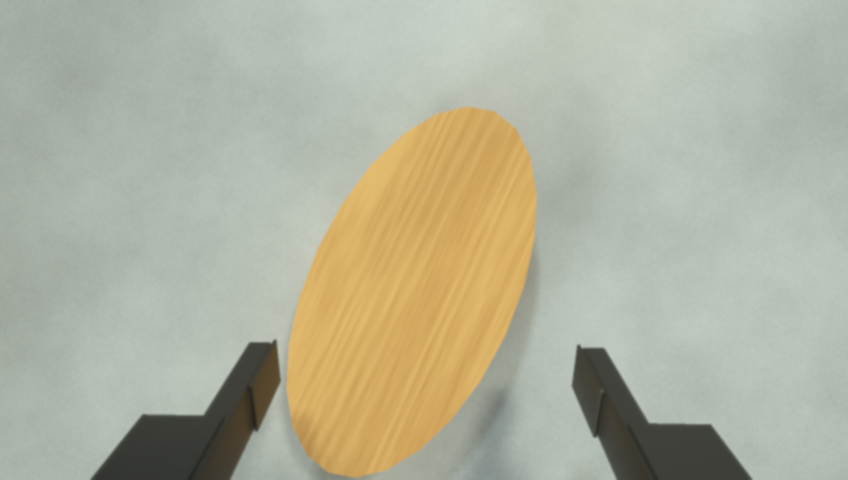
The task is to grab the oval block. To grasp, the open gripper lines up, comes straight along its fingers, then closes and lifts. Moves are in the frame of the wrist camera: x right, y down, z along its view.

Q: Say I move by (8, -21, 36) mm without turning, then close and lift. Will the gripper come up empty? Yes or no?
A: Yes

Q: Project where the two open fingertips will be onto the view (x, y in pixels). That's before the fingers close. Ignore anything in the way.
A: (334, 268) and (565, 272)

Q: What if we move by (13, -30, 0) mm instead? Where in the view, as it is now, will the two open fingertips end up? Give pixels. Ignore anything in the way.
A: (328, 240) and (623, 245)

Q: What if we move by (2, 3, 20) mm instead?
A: (306, 354) and (561, 358)

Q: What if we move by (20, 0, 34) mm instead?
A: (372, 337) and (606, 340)
